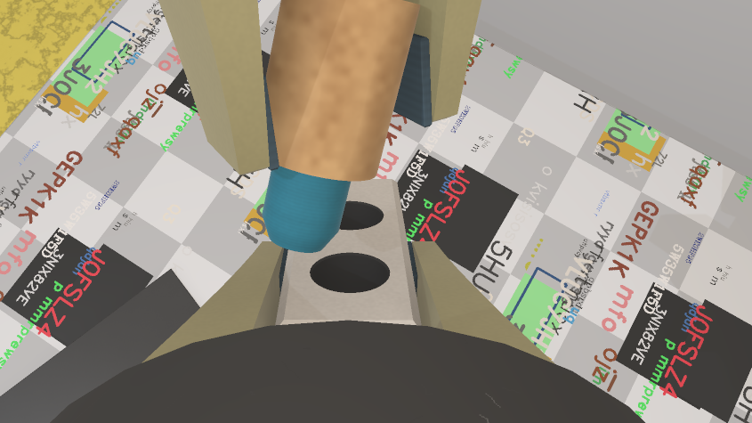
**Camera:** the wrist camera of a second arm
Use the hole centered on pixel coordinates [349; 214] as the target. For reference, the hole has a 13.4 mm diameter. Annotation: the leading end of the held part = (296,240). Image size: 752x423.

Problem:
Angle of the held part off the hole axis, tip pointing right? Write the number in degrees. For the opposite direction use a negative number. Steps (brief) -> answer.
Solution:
Tip at (296,240)
30 mm back along its center line: (336,64)
If it were straight, that would be at (290,63)
The difference has a component of 46.1 px right
At about 6.55 px/mm, that's 46.1 / 6.55 = 7.0 mm
Its rear end leans asin(7.0 / 30) = 13° that way, so its tip points left
Answer: -13
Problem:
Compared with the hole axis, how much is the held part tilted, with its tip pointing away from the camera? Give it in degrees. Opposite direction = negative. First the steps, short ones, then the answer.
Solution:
If it were straight, the held part would be seen about 63° from end-on
It's seen about 69° from end-on
Its rear end leans 69 - 63 = 6° farther from the camera, so its tip points closer to the camera
Answer: -6
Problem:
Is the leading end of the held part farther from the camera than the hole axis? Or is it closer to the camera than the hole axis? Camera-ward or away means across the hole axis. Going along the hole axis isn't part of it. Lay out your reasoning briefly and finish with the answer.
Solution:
Tip at (296,240), hole at (349,214)
Gap along the axis ≈ 7.2 mm
Pushed straight in, it lands at (297,277)
Its miss has a component of 61.7 px closer to the camera
Scale that way ≈ 2.44 px/mm
Offset = 61.7 / 2.44 = 25.3 mm
Answer: Closer
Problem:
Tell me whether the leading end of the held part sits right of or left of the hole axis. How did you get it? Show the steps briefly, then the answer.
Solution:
Tip at (296,240), hole at (349,214)
Gap along the axis ≈ 7.2 mm
Pushed straight in, it lands at (297,277)
Its miss has a component of 52.6 px left
Scale that way ≈ 5.25 px/mm
Offset = 52.6 / 5.25 = 10.0 mm
Answer: Left
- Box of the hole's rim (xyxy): [317, 201, 381, 229]
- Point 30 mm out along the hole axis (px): (350,71)
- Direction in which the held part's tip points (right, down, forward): [-0.23, 0.93, 0.30]
